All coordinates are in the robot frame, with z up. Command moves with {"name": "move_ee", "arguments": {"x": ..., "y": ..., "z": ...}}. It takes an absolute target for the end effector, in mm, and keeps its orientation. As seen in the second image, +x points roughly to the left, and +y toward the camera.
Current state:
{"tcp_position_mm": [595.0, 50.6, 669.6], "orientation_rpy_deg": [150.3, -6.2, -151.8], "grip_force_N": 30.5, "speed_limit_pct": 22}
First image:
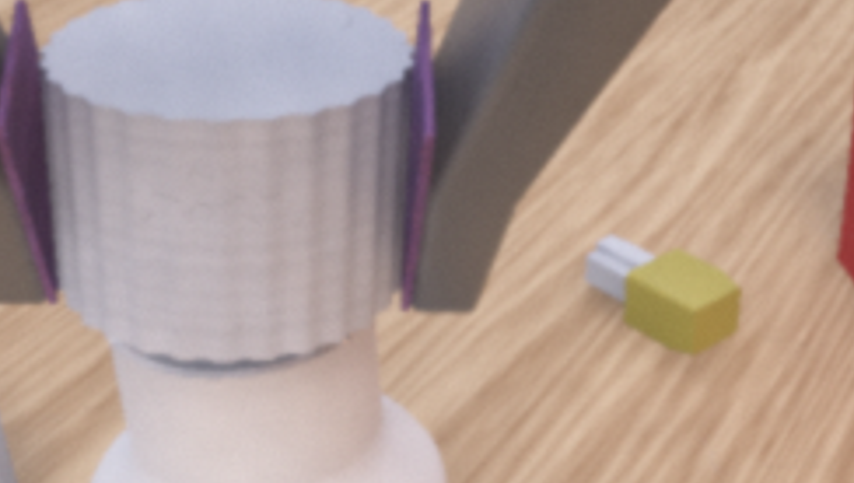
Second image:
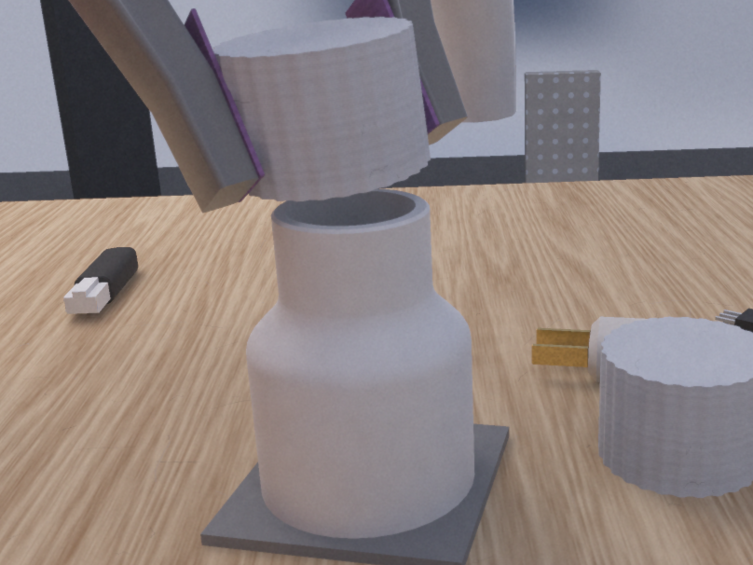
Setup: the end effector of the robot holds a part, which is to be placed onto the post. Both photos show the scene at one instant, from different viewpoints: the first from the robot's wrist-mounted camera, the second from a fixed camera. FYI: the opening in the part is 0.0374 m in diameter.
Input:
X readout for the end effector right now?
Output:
595.0 mm

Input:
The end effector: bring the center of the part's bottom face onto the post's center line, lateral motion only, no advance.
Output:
{"name": "move_ee", "arguments": {"x": 592.3, "y": 55.3, "z": 669.6}}
